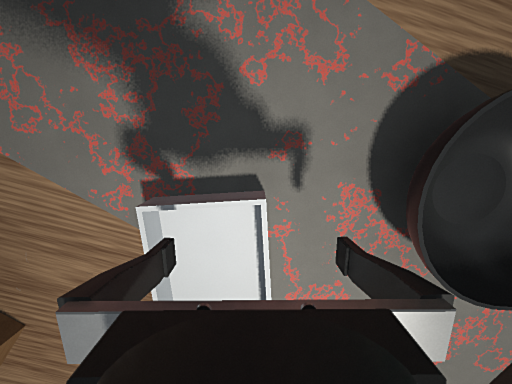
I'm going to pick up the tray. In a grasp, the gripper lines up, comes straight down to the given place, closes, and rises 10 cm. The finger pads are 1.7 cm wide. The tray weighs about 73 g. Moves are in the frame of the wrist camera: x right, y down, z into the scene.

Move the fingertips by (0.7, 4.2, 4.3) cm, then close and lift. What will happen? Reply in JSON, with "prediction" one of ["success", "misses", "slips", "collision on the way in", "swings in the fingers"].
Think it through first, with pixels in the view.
Open fingertips: (204, 289) and (326, 288)
Their height above the table: 3.3 cm
Way in: clear.
Between the pads: nothing. They close 0.3 cm short of it.
Answer: {"prediction": "misses"}
